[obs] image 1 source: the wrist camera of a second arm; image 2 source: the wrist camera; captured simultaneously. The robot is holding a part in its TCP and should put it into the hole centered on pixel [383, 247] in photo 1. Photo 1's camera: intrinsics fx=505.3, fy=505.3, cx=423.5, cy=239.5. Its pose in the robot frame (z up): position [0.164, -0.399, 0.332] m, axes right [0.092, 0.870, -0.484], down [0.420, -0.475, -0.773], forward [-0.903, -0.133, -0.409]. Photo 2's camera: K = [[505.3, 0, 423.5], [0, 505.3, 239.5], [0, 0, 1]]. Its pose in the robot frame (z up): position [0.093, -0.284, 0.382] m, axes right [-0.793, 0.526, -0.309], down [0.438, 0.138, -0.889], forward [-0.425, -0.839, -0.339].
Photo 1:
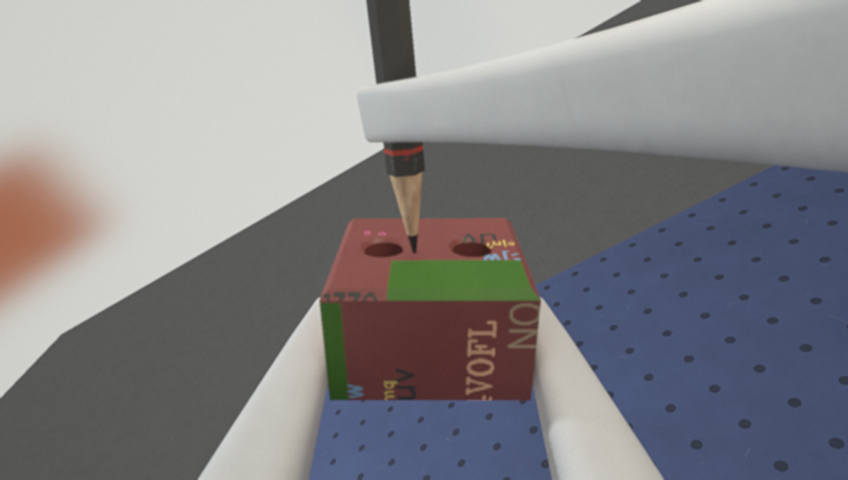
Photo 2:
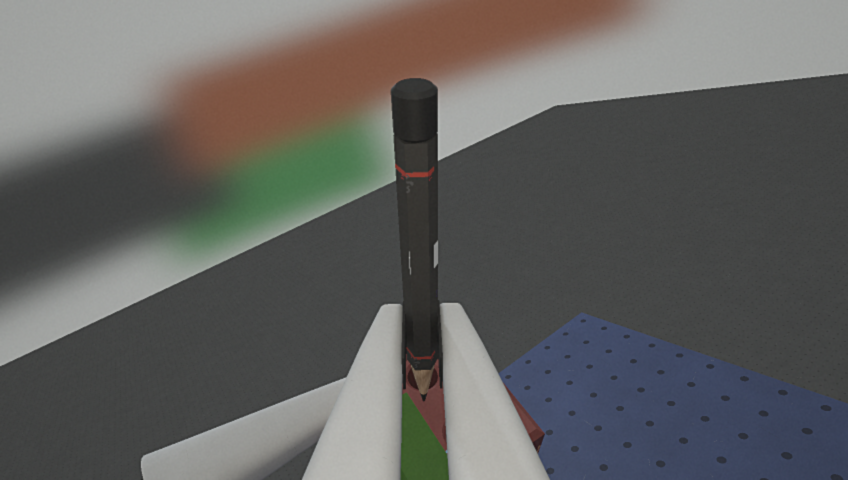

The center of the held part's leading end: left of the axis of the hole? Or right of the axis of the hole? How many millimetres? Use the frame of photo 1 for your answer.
Right, 8.3 mm
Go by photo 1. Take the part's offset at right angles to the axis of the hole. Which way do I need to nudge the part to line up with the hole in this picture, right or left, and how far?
Left, 8.3 mm
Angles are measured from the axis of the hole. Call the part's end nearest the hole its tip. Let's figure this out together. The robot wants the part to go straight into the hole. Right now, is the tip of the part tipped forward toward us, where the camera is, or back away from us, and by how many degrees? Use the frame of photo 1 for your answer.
Forward toward us, 3 degrees.
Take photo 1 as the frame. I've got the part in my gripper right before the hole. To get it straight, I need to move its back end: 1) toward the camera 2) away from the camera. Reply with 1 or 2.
1
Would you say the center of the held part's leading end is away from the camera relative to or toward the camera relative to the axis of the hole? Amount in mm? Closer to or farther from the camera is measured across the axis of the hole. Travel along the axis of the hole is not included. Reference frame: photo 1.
Toward, 5.4 mm
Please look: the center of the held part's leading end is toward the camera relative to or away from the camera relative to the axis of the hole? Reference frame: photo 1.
Toward
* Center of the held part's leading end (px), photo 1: (414, 252)
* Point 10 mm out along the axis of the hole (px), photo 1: (382, 213)
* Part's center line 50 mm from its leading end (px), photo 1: (393, 54)
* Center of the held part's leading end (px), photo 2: (423, 400)
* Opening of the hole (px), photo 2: (422, 374)
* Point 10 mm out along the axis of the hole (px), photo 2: (422, 359)
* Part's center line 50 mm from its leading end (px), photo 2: (420, 295)
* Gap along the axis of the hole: 0.5 mm
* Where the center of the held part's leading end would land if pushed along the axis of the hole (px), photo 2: (423, 400)
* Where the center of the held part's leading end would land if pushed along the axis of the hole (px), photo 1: (414, 254)
